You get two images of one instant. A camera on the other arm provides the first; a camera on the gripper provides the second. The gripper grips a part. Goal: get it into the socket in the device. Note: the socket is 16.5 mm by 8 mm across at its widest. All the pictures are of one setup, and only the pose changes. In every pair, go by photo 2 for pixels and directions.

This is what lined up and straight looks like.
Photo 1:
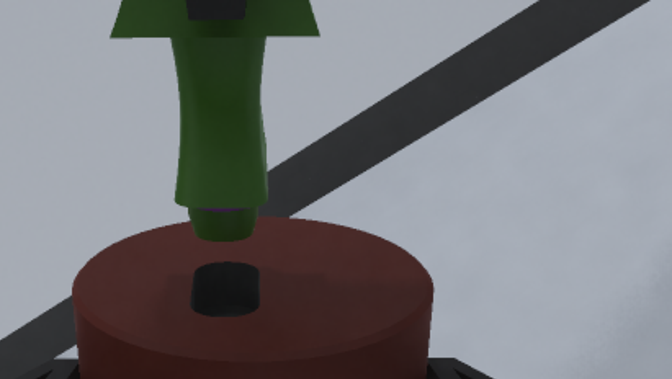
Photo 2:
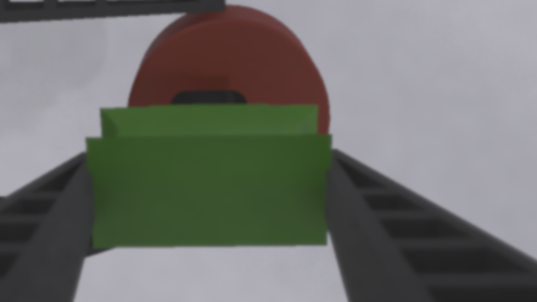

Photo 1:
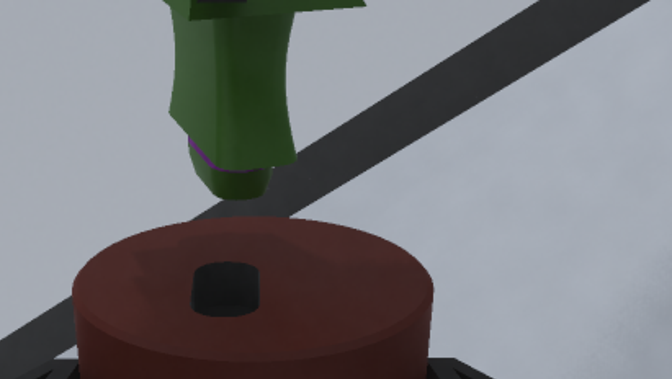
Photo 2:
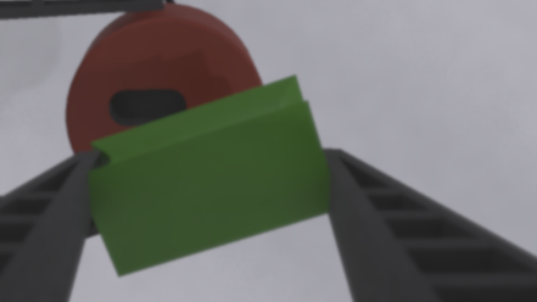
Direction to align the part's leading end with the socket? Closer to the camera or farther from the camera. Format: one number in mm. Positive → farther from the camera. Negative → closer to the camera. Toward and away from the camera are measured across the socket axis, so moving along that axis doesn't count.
0
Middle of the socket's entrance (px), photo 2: x=147, y=107
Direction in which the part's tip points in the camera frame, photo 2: [0.02, -0.37, 0.93]
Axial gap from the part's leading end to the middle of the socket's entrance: 9 mm

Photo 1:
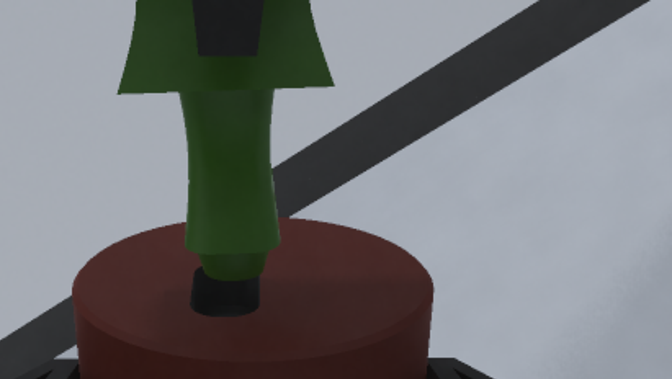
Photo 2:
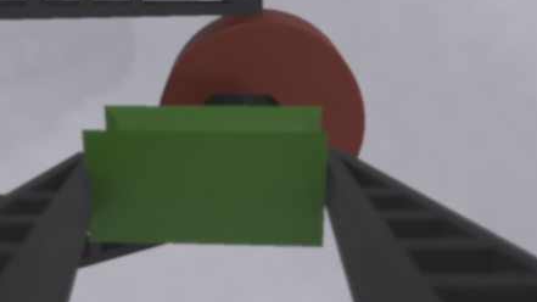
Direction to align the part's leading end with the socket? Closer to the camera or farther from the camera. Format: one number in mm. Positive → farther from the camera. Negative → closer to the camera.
-1
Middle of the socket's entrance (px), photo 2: x=241, y=112
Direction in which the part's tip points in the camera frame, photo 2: [0.10, -0.33, 0.94]
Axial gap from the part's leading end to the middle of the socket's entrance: 6 mm

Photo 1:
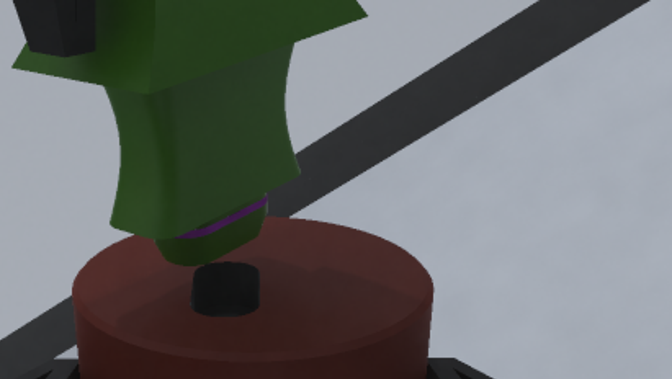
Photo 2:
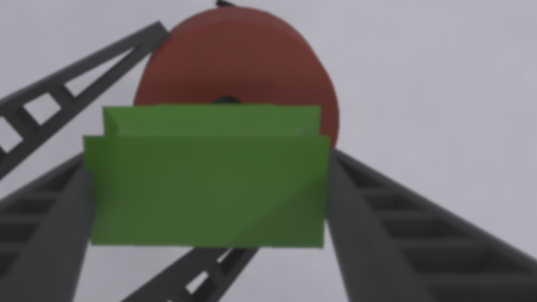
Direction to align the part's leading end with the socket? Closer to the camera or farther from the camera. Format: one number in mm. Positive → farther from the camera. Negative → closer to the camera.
3
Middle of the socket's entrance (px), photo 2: x=210, y=127
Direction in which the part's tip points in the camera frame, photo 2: [0.07, -0.37, 0.93]
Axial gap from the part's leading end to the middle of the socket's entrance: 4 mm

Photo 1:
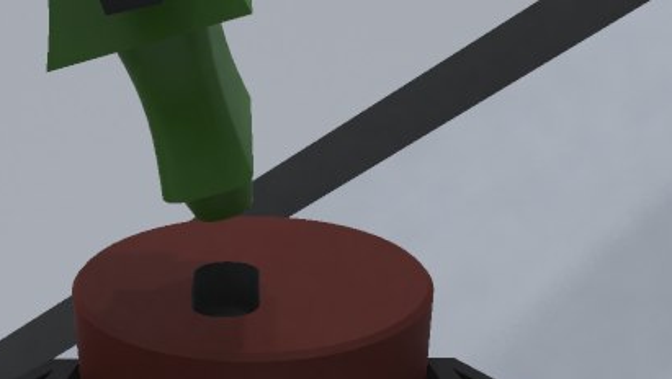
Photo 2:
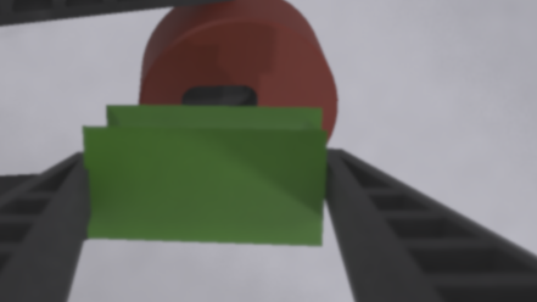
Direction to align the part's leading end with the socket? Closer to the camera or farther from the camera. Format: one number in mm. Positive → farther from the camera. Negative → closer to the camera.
0
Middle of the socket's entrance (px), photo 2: x=219, y=102
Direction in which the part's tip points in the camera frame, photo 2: [0.11, -0.30, 0.95]
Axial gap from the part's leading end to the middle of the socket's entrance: 12 mm
